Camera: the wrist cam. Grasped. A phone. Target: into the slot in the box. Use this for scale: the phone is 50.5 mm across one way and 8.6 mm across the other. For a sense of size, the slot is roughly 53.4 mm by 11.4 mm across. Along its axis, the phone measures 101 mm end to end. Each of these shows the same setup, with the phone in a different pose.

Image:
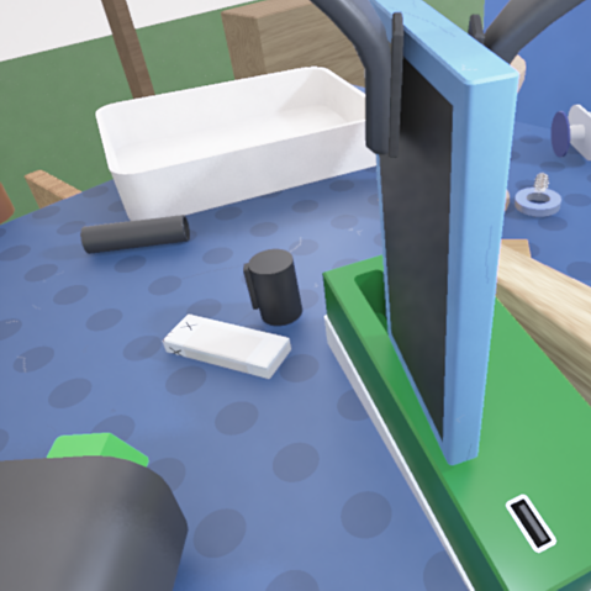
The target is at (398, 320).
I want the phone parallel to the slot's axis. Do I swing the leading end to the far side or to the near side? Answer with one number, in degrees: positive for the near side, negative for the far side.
-1
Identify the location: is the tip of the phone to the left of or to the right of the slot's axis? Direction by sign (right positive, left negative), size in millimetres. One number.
10.6
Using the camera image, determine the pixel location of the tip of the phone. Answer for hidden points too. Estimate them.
(428, 389)
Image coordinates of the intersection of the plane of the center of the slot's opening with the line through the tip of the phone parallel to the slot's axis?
(428, 394)

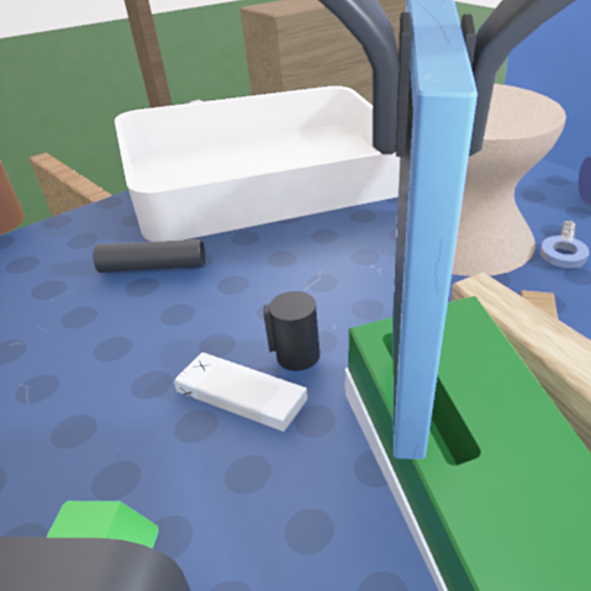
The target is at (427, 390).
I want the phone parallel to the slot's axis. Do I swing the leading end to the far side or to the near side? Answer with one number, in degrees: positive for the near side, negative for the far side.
1
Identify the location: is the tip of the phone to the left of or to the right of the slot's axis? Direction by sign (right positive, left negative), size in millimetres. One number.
-6.6
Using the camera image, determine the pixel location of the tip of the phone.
(407, 381)
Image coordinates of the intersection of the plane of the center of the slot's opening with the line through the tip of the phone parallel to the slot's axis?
(404, 403)

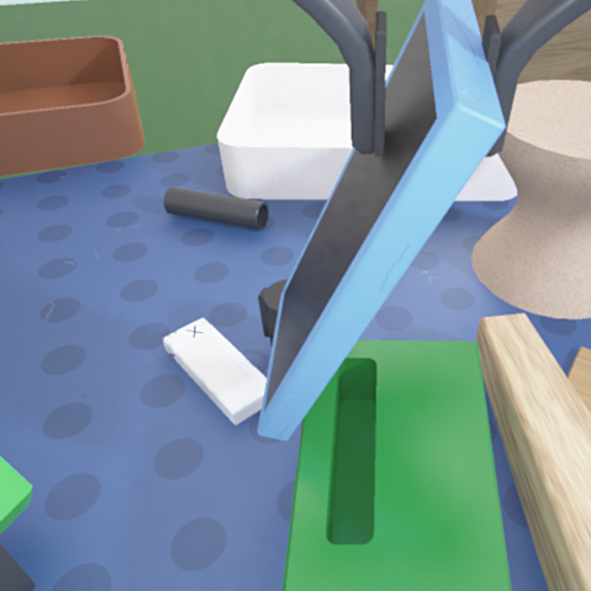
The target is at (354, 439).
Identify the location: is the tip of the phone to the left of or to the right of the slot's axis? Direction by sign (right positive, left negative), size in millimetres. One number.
-16.1
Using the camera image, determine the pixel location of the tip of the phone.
(284, 359)
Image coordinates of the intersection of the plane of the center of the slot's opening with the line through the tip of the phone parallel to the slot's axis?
(285, 363)

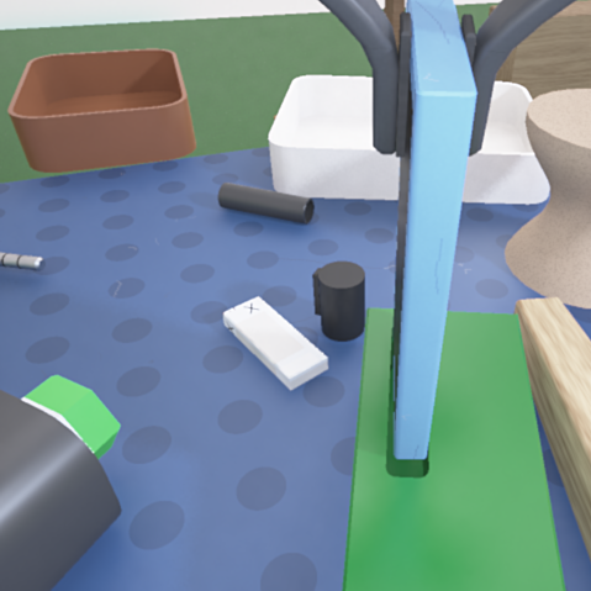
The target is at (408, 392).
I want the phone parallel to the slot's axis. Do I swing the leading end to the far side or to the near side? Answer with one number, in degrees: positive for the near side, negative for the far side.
0
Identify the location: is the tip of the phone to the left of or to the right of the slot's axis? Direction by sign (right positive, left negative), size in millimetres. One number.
-0.4
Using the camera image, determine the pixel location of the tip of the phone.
(408, 382)
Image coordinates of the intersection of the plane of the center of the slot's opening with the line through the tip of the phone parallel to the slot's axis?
(408, 382)

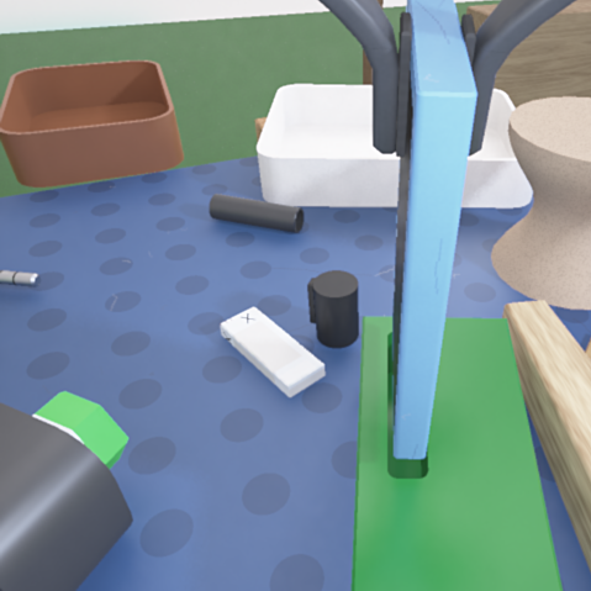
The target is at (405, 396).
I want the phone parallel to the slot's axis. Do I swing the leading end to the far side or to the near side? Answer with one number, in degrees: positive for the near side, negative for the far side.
0
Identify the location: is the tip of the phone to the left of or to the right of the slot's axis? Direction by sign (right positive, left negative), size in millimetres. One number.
0.0
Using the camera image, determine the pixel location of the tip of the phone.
(407, 381)
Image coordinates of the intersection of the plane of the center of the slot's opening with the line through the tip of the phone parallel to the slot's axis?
(405, 396)

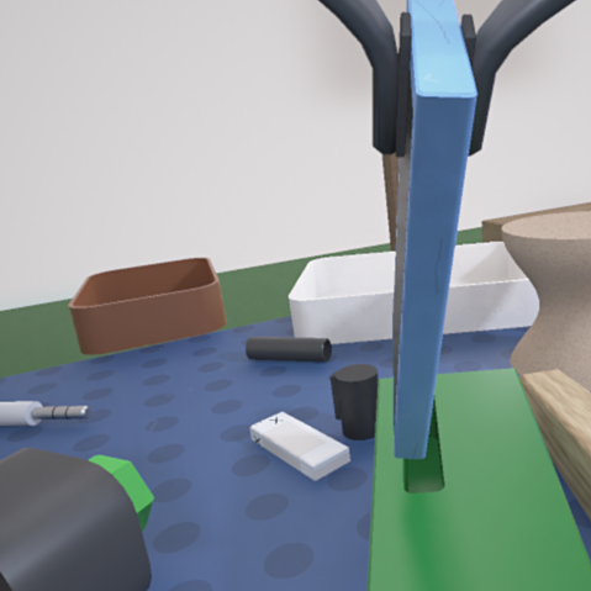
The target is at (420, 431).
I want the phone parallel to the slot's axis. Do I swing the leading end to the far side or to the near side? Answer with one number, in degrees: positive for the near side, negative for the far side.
22
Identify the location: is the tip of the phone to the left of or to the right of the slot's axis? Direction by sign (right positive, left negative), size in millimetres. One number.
-2.6
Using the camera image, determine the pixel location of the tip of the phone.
(407, 381)
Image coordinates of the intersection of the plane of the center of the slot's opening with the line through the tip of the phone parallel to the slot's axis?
(412, 435)

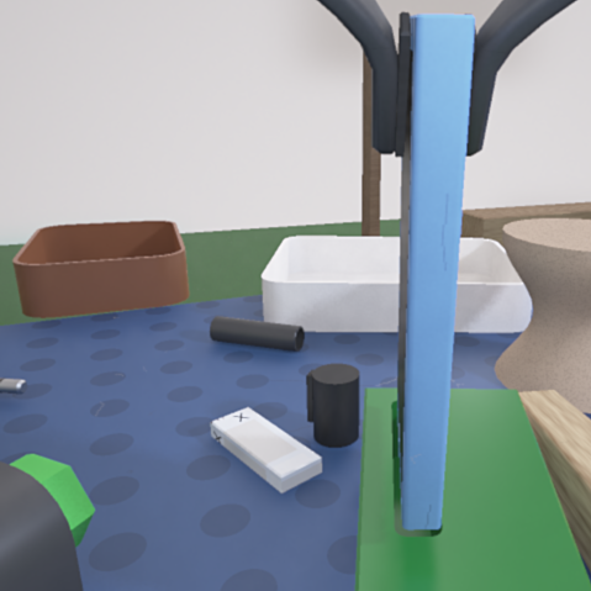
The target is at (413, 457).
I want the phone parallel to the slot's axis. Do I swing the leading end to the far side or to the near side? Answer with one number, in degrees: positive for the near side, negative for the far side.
1
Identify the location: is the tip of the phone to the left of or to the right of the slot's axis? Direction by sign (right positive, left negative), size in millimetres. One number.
0.5
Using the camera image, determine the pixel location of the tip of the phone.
(415, 451)
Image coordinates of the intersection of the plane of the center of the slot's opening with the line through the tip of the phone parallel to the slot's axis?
(414, 474)
